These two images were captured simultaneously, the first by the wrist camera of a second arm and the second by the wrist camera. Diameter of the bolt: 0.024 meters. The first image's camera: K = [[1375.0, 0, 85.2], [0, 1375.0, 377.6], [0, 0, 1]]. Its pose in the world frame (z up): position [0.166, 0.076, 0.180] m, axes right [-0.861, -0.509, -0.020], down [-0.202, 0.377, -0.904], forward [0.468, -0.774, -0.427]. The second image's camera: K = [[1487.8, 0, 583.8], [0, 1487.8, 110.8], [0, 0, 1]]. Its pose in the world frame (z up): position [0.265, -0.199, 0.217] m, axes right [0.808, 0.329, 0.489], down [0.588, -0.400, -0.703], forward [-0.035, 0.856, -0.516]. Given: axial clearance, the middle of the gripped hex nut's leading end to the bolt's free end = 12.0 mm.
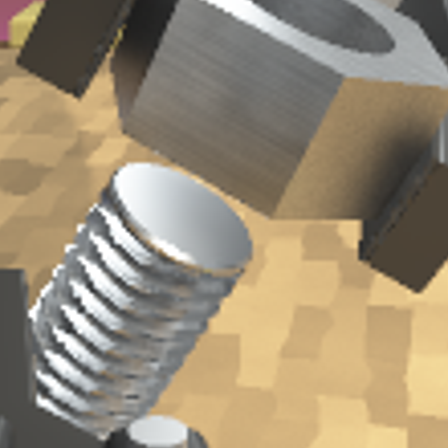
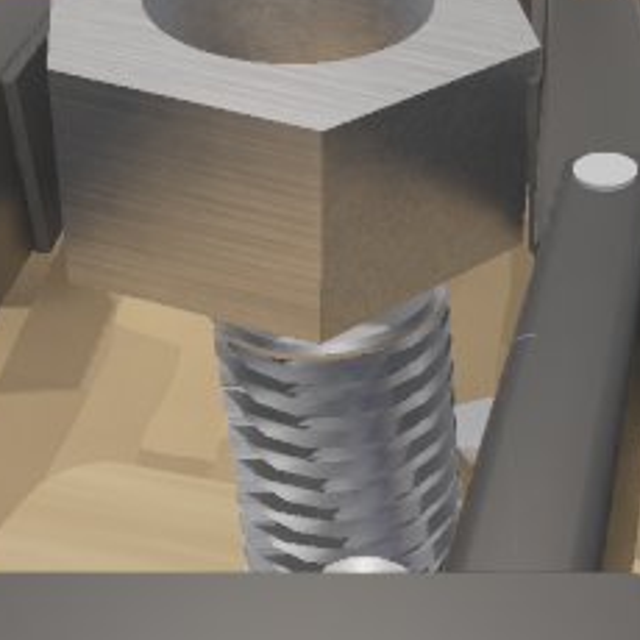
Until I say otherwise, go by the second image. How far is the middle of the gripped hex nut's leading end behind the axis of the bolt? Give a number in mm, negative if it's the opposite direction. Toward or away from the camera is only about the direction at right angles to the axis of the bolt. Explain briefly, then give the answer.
The second image: leading end at (291, 192), bolt at (329, 277)
The first image: leading end at (243, 140), bolt at (184, 212)
Let g be the gap along the axis, d the offset away from the second image's camera, and s the offset to the right in the second image
s ≈ -2.7 mm
In the second image it looks 8.2 mm out along the axis: 0.83 g + 0.56 d + 0.01 s = 8.2
In the first image it looks 12.5 mm out along the axis: 0.89 g - 0.42 d - 0.14 s = 12.5
Solving: g = 12.1 mm, d = -3.2 mm
Answer: -3.2

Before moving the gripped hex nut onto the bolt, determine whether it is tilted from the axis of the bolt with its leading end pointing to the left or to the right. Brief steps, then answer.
Leading end at (291, 192)
10 mm back along its center line: (291, 98)
If it were straight, that would be at (280, 95)
The difference has a component of 9.7 px to the right
At about 11.49 px/mm, that's 9.7 / 11.49 = 0.8 mm
Its rear end leans asin(0.8 / 10) = 5° that way, so its leading end points to the left
Answer: left

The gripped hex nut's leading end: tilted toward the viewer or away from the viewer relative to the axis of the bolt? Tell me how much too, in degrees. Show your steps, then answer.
Leading end at (291, 192)
10 mm back along its center line: (291, 98)
If it were straight, that would be at (280, 95)
The difference has a component of 3.5 px toward the viewer
At about 5.09 px/mm, that's 3.5 / 5.09 = 0.7 mm
Its rear end leans asin(0.7 / 10) = 4° that way, so its leading end points away from the viewer
Answer: away, 4°

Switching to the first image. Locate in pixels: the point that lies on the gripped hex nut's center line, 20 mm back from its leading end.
(308, 9)

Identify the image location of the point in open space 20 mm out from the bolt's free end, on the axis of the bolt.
(257, 96)

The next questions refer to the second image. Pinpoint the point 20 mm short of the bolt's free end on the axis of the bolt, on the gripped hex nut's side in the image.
(311, 96)

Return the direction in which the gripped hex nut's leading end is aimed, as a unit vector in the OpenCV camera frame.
[-0.10, 0.85, 0.51]

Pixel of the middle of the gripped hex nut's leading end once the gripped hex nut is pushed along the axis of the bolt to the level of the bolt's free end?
(302, 299)

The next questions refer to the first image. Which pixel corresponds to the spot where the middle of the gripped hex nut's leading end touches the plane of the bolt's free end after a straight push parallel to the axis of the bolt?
(200, 207)

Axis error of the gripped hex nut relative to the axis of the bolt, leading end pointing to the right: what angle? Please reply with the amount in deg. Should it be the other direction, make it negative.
6

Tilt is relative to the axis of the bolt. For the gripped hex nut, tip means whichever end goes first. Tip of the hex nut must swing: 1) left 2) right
1
